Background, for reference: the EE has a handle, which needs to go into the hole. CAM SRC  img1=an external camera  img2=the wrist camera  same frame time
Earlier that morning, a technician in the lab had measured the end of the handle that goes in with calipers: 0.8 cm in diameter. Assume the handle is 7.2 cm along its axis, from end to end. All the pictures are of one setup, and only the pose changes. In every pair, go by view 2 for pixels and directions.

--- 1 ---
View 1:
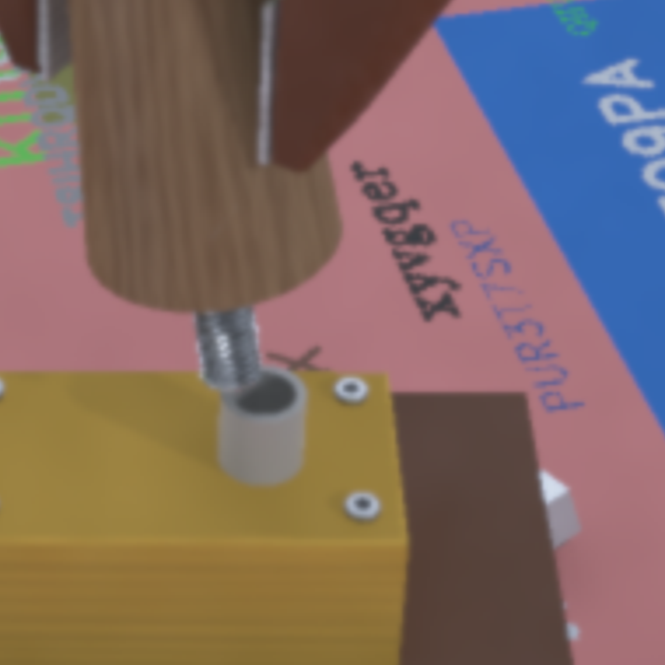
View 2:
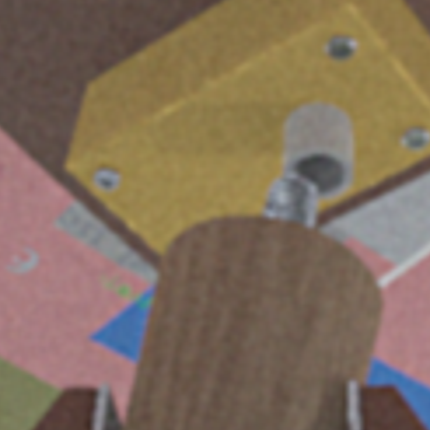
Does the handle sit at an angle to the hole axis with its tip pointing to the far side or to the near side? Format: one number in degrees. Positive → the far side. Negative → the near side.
-1
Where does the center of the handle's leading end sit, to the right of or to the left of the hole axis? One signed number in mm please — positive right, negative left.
-3.8

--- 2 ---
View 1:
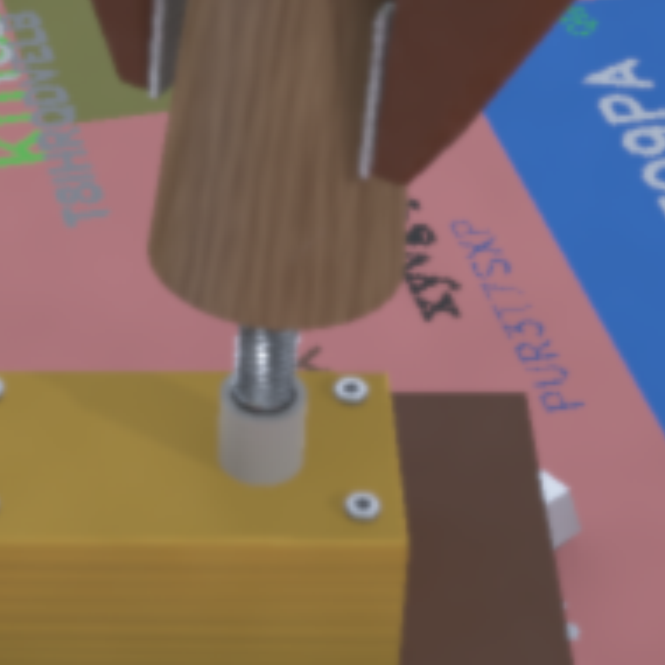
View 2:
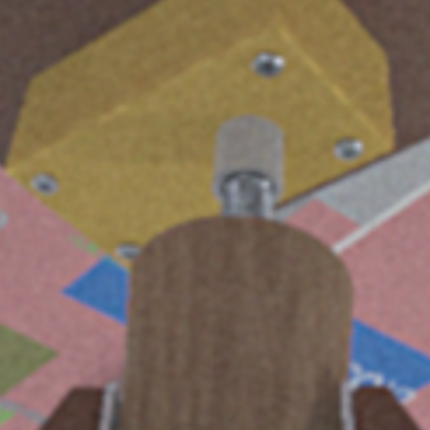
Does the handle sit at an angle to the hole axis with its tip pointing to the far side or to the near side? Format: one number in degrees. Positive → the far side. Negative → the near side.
5
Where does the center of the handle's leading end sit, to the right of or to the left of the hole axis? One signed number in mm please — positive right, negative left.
0.0
